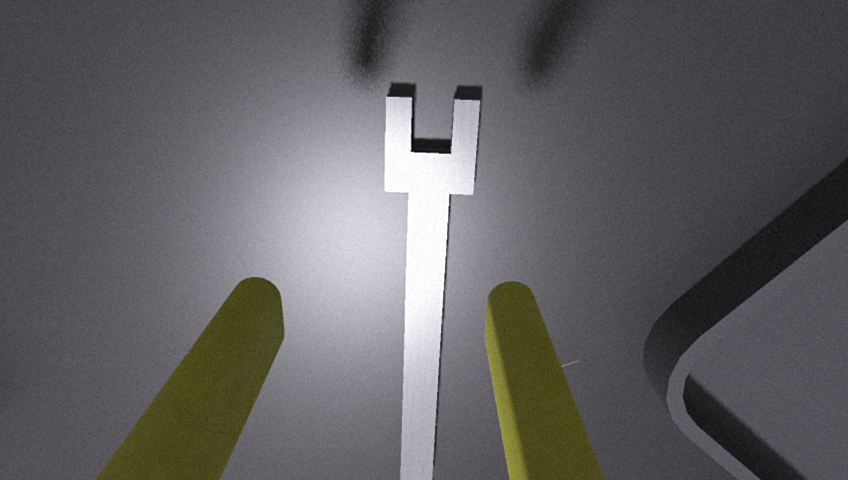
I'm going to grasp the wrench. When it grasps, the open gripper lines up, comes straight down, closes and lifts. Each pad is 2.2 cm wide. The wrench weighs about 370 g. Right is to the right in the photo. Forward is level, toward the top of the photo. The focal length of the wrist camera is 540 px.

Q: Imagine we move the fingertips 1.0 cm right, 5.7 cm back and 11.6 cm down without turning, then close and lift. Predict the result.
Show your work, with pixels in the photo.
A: Open fingertips: (372, 297) and (477, 298)
Their height above the table: 0.7 cm
Way in: clear.
The fingers overlap it by 0.4 cm from their tips.
Width at the pads: 1.7 cm
Once gripped, the pads press on it head-on.
Weight: about 370 g
Center of mass: (424, 298), 0.1 cm horizontally from the middle of where it's gripped
The pads can hold that.
Answer: It's held firmly, and lifts cleanly.

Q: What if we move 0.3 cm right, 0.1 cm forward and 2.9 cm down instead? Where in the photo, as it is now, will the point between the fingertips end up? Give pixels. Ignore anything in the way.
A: (402, 266)

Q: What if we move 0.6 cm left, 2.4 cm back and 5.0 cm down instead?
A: (380, 305)

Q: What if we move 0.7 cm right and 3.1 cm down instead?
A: (413, 265)

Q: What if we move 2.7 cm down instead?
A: (391, 271)

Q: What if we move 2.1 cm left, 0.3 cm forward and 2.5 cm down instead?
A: (322, 266)

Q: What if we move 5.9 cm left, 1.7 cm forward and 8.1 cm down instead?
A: (245, 172)

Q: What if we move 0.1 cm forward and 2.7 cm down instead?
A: (391, 269)
